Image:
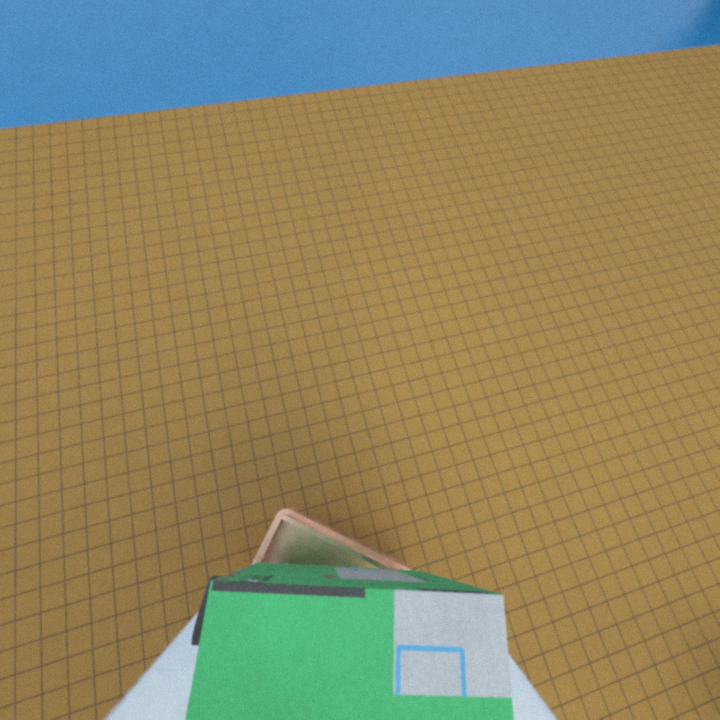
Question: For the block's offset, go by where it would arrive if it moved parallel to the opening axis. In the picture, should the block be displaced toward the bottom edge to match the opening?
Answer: No
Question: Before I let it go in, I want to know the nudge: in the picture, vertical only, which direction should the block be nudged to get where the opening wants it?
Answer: Up
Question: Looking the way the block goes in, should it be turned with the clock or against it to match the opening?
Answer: With it
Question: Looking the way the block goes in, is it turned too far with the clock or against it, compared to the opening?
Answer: Against it
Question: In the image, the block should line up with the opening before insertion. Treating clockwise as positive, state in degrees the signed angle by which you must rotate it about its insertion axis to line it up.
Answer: +21°
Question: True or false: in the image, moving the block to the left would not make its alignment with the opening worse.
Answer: True
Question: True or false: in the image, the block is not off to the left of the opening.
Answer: True
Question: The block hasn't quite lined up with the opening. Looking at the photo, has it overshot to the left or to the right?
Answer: It has overshot to the right.
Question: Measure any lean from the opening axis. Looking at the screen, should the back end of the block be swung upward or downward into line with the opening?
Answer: downward
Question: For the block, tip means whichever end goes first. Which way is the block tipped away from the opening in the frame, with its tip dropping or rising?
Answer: dropping
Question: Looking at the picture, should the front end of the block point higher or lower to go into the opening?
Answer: higher
